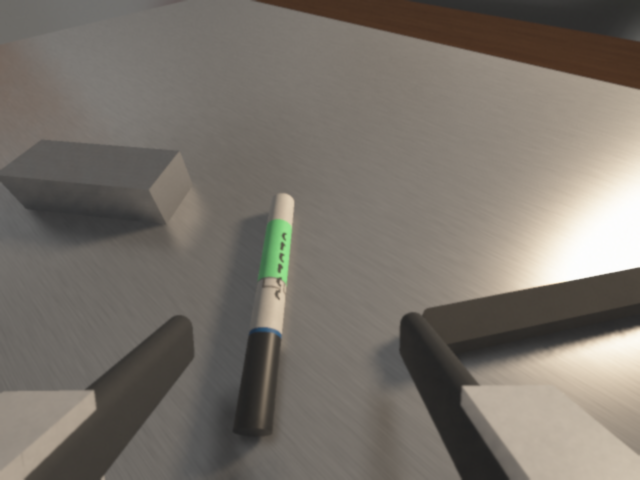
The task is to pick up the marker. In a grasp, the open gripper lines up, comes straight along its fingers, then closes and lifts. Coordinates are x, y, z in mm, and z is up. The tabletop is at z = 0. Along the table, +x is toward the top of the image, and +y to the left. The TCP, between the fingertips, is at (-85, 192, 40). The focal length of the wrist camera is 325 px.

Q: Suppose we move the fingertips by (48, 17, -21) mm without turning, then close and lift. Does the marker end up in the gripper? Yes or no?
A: No

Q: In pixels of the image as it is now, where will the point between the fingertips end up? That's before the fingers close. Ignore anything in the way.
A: (271, 269)

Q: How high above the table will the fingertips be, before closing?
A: 20 mm
